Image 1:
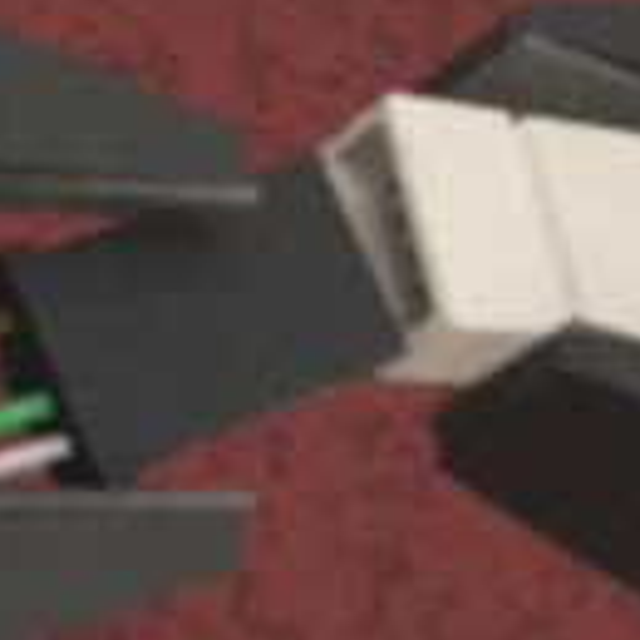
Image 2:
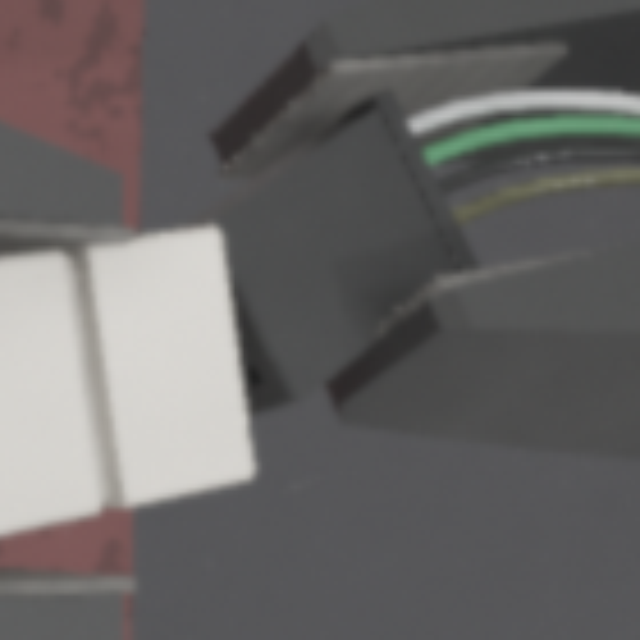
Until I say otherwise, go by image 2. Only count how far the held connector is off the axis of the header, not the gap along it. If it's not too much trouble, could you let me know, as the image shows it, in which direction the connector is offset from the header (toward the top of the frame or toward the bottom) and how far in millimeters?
Toward the top of the frame, 1.6 mm

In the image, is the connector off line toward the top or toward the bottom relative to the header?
Toward the top

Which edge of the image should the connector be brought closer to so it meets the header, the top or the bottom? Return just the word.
bottom

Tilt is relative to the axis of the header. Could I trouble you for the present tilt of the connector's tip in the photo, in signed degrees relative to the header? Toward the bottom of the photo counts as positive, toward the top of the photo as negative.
+19°

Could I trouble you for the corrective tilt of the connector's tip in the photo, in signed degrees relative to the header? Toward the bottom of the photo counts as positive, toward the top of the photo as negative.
-19°

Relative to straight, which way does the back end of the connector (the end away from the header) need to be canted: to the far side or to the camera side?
Camera side

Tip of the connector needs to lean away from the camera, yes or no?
Yes

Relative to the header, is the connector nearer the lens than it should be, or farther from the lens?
Farther

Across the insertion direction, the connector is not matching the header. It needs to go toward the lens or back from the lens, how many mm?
Toward the lens, 0.8 mm.
